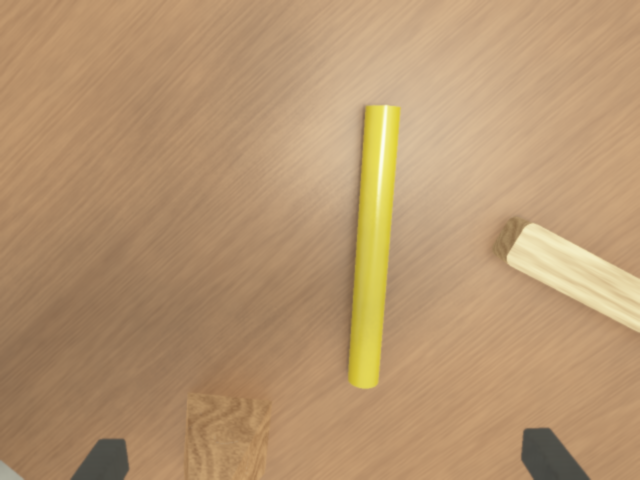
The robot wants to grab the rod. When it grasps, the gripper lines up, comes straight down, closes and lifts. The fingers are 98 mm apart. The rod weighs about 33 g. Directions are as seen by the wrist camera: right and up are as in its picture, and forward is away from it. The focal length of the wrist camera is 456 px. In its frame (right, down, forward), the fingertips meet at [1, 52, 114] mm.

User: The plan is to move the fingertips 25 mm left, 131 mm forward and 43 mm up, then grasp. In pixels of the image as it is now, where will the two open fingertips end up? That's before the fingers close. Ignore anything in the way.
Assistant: [184, 259] and [367, 255]

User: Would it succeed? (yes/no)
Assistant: no

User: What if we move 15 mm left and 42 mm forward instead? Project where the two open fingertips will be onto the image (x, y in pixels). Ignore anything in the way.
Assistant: [135, 395] and [421, 388]

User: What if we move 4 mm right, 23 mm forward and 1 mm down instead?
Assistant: [174, 420] and [501, 412]

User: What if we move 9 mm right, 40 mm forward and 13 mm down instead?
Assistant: [203, 437] and [494, 430]

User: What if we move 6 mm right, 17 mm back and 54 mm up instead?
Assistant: [124, 235] and [585, 224]

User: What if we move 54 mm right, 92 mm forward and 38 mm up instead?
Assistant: [334, 274] and [552, 269]

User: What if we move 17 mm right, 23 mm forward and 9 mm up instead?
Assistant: [217, 387] and [543, 379]
